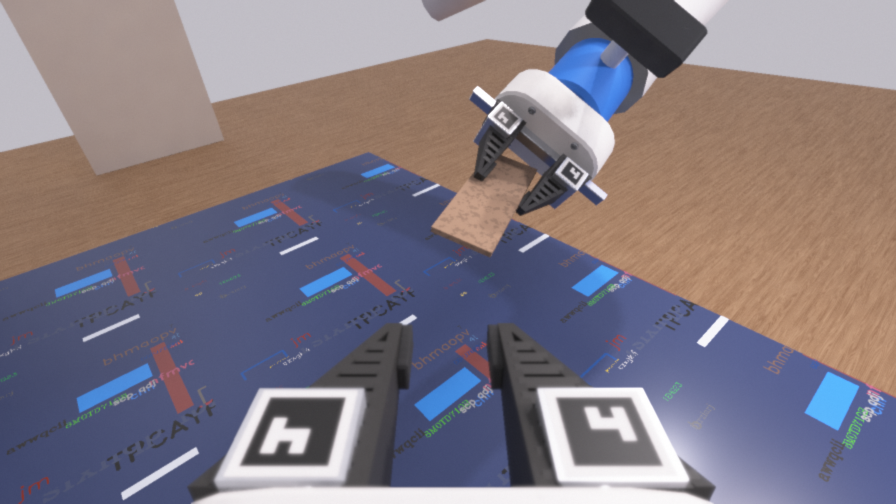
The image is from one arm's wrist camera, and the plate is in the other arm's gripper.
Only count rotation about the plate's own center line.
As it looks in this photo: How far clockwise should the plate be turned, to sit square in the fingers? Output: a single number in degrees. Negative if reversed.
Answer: 18.4

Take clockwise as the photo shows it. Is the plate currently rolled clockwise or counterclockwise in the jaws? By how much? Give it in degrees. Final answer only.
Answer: Counterclockwise, 18.4°

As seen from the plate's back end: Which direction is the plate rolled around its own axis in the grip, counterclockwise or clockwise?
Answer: Clockwise

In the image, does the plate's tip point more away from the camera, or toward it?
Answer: Toward
